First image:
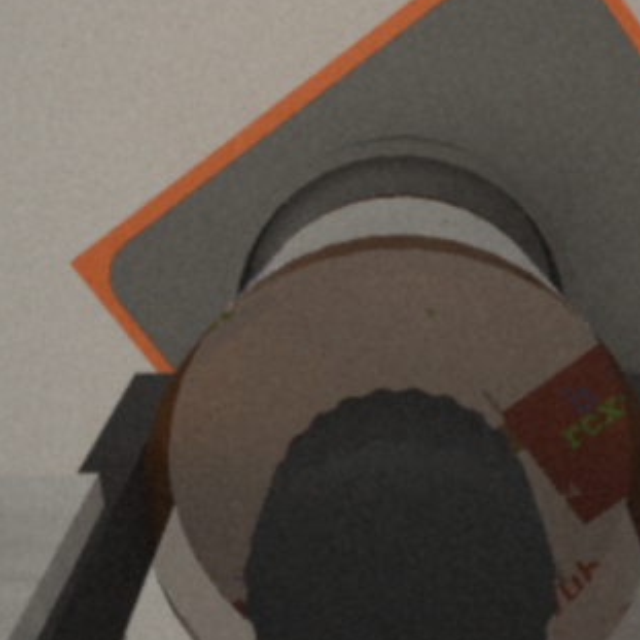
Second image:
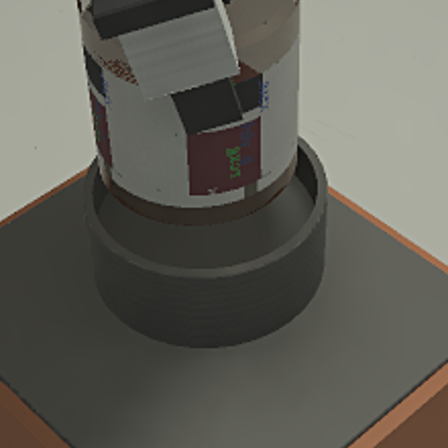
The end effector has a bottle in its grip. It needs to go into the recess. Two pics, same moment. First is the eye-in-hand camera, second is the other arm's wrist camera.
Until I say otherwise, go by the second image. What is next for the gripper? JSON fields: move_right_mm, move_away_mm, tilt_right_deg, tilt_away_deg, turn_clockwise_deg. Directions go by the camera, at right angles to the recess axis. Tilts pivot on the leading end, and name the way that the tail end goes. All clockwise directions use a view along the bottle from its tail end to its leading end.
{"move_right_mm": 1.4, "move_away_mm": 0.0, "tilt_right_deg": 0, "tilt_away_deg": 0, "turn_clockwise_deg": 0}
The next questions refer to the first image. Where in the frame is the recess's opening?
(400, 320)
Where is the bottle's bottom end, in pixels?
(399, 343)
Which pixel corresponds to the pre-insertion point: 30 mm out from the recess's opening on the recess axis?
(400, 376)
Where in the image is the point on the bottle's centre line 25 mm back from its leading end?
(399, 396)
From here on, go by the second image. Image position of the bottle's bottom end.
(198, 160)
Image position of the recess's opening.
(204, 186)
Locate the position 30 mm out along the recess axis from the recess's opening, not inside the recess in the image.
(200, 100)
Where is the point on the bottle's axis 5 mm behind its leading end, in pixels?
(197, 146)
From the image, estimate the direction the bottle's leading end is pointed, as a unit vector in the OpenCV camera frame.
[0.03, 0.68, 0.73]
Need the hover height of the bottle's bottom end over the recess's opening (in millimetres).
10
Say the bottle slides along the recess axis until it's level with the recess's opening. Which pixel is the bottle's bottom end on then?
(199, 186)
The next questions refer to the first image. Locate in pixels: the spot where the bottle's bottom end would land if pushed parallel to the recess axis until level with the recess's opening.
(400, 328)
